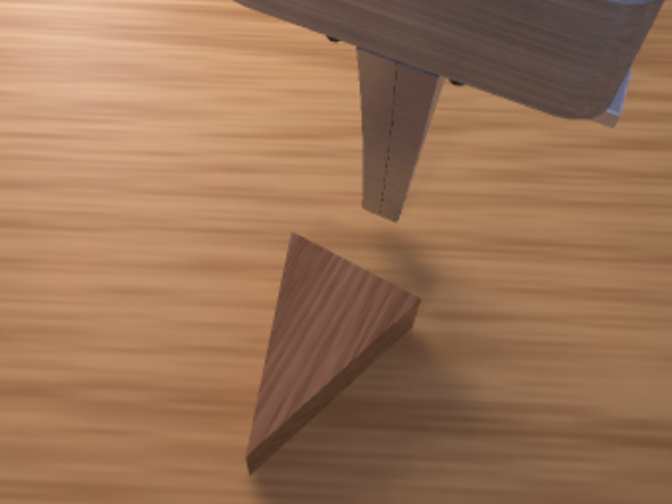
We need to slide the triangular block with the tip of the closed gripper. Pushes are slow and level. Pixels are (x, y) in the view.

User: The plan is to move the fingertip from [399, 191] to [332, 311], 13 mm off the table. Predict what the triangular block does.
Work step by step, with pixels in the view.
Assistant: In the view, it goes mostly down.
The center of mass is at [321, 335].
The push's line passes through the center of mass.
Pushing down, through the center of mass, slides it with almost no turn.
Answer: It slides along with almost no turn.
